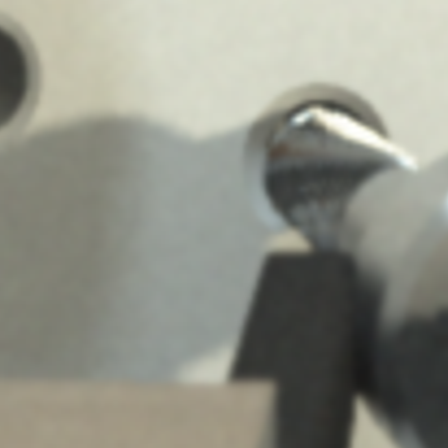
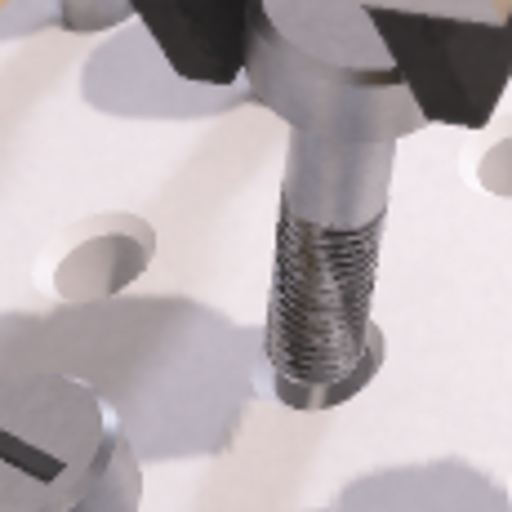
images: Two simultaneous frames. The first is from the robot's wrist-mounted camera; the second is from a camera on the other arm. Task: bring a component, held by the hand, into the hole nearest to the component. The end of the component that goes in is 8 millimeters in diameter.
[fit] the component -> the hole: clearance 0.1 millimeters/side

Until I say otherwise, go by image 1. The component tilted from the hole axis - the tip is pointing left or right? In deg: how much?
22 degrees left
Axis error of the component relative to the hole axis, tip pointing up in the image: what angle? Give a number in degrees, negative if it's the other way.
-1
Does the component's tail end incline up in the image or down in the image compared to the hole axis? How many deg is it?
1 degree up
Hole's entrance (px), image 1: (317, 162)
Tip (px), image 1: (315, 167)
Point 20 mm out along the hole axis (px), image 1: (275, 243)
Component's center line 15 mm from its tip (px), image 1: (377, 216)
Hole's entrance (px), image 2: (318, 359)
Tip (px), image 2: (313, 347)
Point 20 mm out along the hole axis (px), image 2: (247, 175)
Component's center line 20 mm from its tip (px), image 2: (336, 186)
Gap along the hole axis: 1.5 mm
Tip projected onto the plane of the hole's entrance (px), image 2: (318, 360)
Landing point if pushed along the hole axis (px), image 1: (318, 162)
